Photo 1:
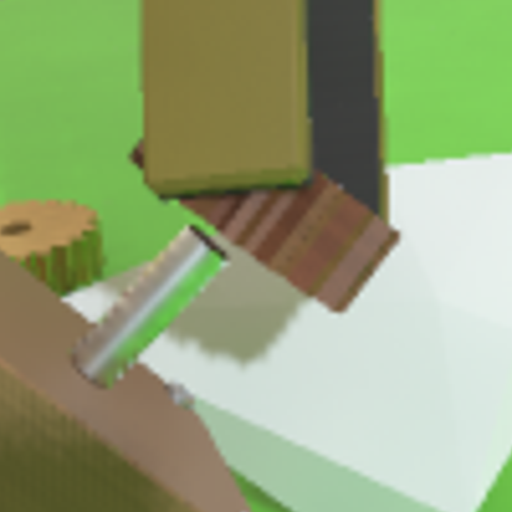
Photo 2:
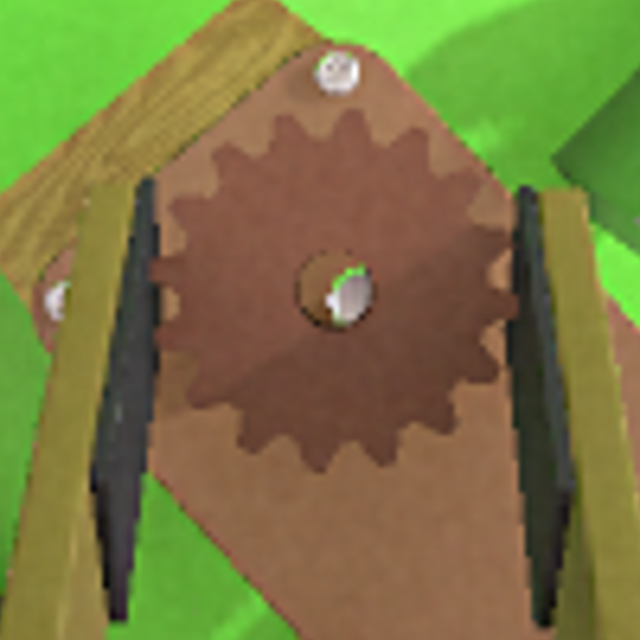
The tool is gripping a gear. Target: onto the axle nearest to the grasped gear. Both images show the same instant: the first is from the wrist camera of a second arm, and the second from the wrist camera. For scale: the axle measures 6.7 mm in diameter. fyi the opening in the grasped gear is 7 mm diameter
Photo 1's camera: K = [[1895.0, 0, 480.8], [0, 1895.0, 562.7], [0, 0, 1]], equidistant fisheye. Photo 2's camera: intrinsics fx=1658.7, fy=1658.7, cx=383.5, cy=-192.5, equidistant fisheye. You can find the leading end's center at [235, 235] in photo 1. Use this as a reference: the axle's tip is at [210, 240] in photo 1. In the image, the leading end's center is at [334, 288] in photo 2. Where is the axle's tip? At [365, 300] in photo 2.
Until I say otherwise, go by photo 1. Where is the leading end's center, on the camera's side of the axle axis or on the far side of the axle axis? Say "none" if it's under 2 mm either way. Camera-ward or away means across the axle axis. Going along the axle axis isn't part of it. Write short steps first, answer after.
Leading end at [235, 235], axle at [210, 240]
Gap along the axis ≈ 2.2 mm
Pushed straight on, it lands at [223, 248]
Its miss has a component of 2.0 px away from the camera
Scale that way ≈ 0.8 px/mm
Offset = 2.0 / 0.8 = 2.5 mm
=> far side

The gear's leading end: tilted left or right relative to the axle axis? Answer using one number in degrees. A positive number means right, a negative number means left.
7
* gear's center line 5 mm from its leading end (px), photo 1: [259, 202]
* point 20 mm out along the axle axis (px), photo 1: [324, 120]
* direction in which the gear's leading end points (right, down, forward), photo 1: [-0.61, 0.79, 0.12]
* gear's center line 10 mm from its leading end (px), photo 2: [334, 290]
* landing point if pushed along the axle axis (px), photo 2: [334, 290]

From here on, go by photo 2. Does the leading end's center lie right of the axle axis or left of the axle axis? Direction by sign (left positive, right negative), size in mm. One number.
3.0

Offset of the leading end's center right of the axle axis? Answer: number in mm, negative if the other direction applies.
-3.0
